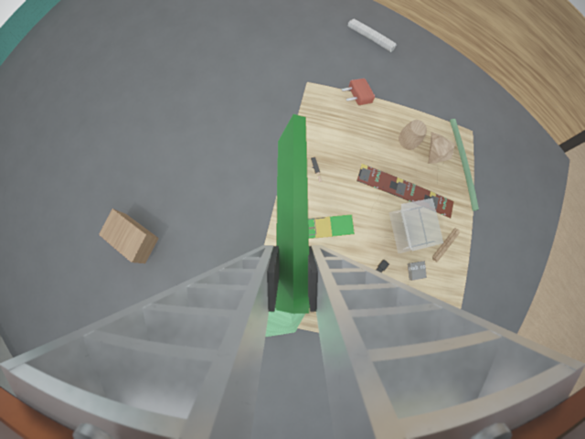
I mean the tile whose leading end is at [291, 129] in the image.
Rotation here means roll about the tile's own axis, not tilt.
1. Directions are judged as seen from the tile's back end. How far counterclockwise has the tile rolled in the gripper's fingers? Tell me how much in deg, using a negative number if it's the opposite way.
-19
